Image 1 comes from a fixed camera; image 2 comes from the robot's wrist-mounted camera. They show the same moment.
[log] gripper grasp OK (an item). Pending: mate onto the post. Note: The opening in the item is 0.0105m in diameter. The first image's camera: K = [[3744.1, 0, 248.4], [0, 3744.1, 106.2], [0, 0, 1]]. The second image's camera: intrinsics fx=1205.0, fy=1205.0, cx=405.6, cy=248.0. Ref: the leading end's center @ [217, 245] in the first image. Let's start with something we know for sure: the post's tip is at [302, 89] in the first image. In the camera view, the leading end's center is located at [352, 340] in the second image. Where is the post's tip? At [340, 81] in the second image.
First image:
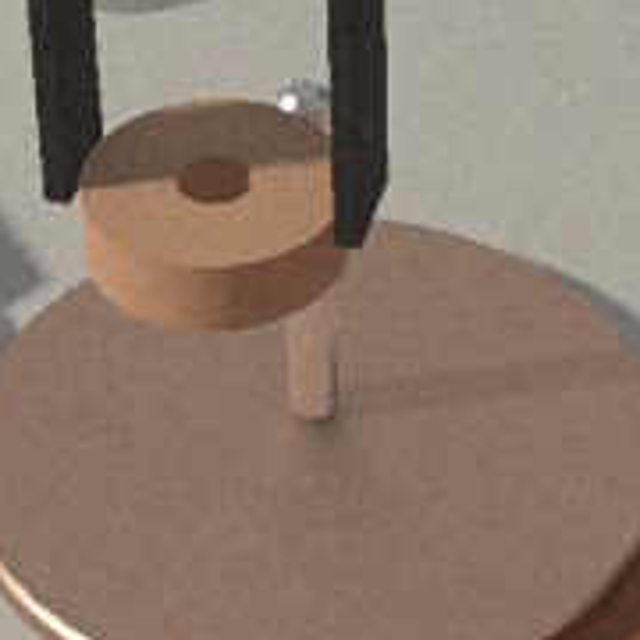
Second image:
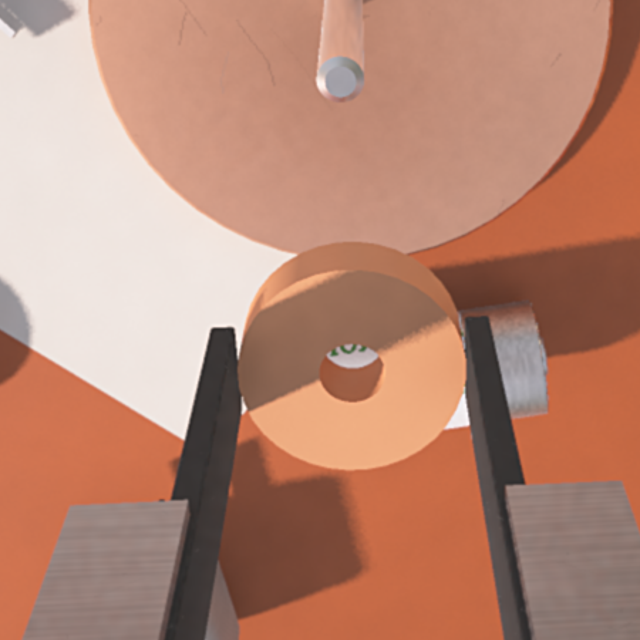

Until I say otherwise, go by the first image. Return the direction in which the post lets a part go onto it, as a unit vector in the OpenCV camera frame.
[0.04, 0.79, 0.62]
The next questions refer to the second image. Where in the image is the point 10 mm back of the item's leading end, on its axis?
[352, 369]
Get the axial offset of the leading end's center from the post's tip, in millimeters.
5.9 mm
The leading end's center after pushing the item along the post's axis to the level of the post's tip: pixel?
[352, 323]
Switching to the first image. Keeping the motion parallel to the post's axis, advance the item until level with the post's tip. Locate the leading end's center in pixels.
[219, 278]
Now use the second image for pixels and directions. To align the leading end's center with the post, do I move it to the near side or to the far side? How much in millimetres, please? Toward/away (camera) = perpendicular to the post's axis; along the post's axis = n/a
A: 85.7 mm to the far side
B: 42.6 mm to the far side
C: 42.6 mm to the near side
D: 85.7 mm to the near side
C
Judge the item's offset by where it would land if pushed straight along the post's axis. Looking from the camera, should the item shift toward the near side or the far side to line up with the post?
Near side
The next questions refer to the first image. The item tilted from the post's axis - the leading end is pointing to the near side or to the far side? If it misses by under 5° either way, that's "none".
none
